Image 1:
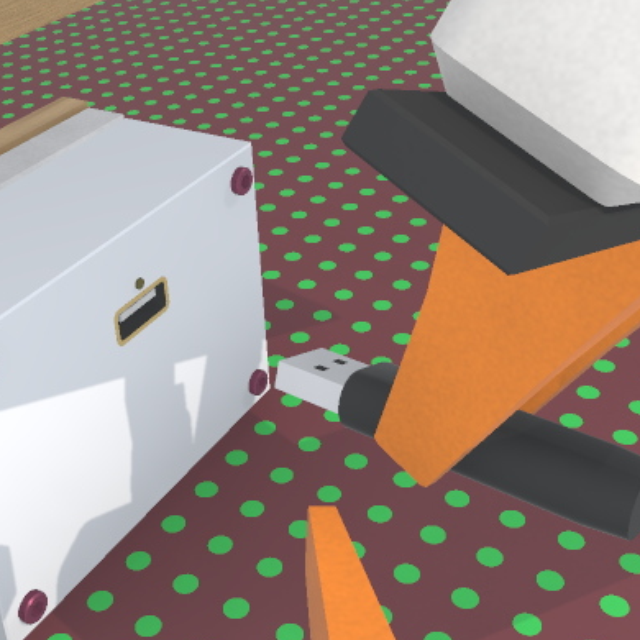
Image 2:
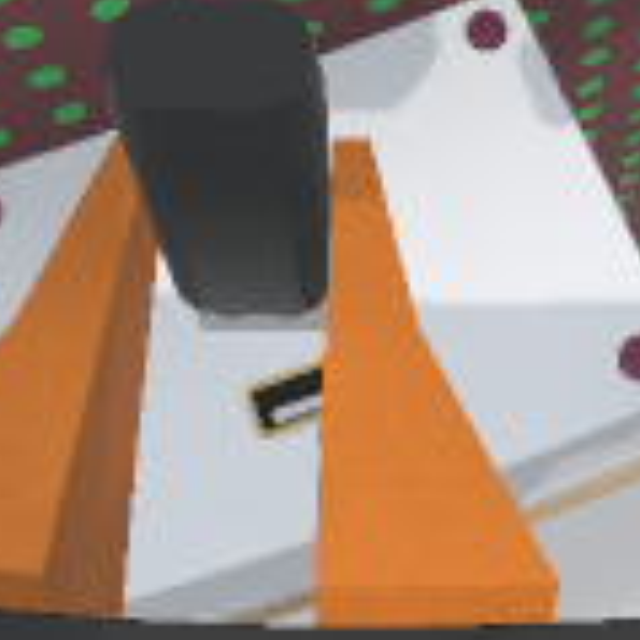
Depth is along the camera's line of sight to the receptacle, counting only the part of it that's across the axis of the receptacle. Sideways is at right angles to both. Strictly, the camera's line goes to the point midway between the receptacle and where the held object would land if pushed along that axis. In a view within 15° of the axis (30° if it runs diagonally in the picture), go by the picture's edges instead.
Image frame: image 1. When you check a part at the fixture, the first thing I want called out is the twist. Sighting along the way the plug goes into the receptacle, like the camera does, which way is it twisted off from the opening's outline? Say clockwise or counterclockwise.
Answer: clockwise
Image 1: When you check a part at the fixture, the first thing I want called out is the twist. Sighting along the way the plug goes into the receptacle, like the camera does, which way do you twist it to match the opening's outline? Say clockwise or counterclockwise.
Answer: counterclockwise
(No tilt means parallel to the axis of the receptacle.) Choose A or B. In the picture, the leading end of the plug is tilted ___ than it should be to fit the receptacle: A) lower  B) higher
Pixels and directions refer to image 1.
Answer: B
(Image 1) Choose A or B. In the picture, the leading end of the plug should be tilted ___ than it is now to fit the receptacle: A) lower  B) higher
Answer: A
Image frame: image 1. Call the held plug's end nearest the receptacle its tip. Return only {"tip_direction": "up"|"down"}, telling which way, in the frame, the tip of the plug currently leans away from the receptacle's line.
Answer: {"tip_direction": "up"}
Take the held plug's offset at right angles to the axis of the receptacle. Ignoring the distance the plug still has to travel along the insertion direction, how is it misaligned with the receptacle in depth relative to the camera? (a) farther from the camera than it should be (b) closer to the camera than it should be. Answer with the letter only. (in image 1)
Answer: a
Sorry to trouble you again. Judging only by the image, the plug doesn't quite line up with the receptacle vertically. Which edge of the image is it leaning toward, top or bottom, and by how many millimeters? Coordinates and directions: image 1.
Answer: Bottom, 1.1 mm
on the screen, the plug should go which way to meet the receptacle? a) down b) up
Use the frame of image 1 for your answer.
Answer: b
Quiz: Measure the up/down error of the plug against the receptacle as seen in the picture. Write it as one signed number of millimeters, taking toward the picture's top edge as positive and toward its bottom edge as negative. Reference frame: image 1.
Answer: -1.1 mm
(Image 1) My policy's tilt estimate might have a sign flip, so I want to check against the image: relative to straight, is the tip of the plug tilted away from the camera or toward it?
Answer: The tip is tilted away from the camera.
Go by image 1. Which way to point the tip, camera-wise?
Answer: Toward the camera.
